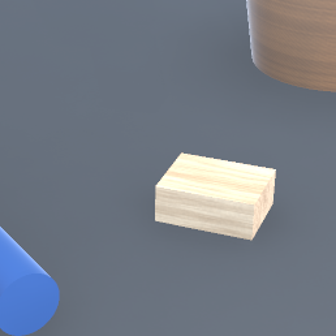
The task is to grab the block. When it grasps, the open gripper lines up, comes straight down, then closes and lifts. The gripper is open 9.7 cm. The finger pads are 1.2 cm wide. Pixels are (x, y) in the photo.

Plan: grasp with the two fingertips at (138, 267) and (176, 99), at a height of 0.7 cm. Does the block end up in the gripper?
No
